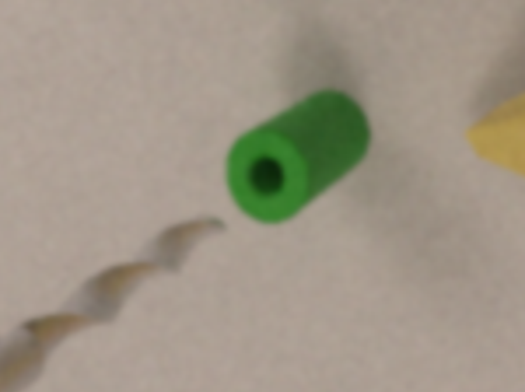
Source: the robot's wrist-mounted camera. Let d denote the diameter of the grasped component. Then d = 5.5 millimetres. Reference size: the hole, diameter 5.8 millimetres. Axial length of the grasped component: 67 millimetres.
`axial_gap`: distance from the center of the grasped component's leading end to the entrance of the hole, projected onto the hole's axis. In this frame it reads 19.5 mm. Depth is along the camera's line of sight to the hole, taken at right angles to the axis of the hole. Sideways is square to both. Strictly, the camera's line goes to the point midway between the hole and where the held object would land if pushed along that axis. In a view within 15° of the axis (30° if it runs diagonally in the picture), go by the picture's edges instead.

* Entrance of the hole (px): (265,176)
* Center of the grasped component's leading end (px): (208,224)
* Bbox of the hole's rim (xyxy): [248, 156, 282, 196]
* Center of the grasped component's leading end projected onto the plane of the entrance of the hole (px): (274,179)
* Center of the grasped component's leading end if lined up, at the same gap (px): (199,221)

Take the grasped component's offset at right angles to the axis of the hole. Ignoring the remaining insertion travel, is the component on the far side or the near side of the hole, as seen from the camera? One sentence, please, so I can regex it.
It is on the near side.

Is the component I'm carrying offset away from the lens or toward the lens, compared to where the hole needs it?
It's offset toward the lens.

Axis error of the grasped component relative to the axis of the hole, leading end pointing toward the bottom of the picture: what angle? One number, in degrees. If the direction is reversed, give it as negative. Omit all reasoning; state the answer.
0
